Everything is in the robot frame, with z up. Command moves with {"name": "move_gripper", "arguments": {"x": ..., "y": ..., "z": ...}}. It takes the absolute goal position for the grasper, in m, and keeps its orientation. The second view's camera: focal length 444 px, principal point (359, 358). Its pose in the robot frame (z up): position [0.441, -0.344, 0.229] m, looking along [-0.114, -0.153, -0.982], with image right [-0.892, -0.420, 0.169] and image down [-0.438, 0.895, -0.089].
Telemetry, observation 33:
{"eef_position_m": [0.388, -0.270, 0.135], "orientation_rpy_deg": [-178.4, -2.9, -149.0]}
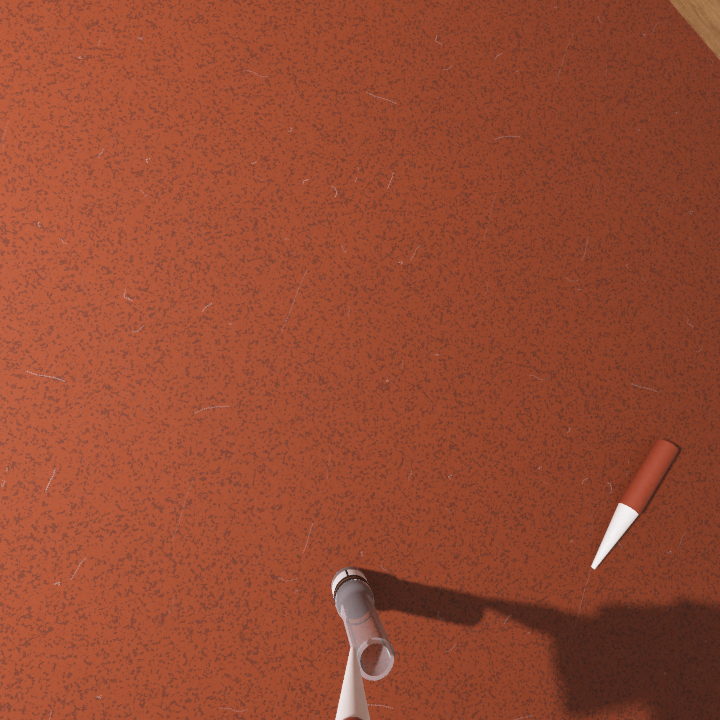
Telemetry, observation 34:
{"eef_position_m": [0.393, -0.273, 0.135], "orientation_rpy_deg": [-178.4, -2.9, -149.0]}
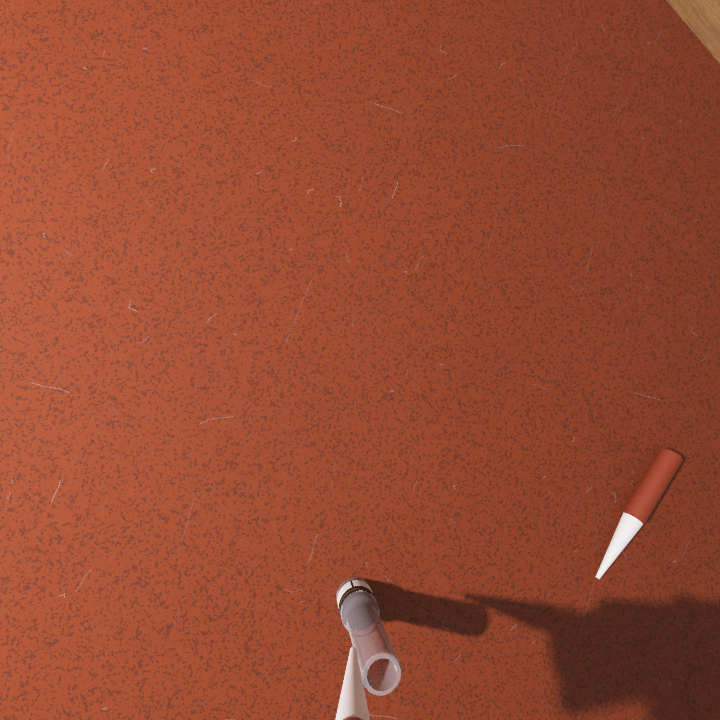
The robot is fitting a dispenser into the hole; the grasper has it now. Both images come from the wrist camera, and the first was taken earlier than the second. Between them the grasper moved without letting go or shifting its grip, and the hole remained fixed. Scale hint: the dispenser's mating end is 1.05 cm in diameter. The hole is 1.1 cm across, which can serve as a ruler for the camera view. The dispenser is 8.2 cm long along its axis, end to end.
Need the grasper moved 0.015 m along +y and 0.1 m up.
{"name": "move_gripper", "arguments": {"x": 0.393, "y": -0.258, "z": 0.235}}
